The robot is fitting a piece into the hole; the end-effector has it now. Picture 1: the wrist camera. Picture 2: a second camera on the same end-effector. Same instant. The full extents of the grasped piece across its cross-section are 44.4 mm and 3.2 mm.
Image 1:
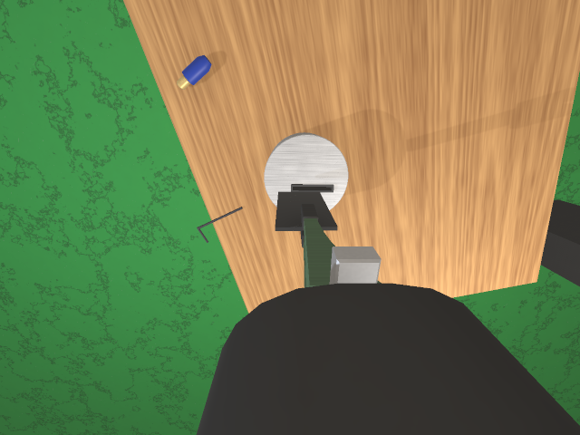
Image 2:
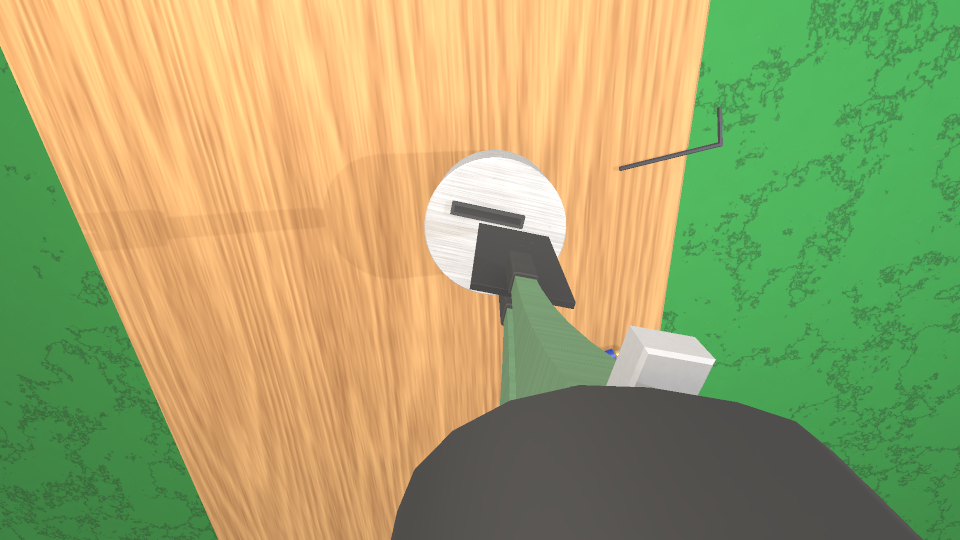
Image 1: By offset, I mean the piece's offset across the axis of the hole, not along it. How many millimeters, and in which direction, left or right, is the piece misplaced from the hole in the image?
15.8 mm, left
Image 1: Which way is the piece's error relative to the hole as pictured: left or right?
Left
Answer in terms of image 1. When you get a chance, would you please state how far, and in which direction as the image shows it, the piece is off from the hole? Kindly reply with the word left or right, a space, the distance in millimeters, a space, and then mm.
left 15.8 mm
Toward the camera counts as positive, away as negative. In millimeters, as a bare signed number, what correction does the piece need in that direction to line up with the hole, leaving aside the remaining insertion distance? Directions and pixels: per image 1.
-6.1
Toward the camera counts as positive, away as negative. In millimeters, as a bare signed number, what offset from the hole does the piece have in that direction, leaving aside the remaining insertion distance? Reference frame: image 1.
6.1
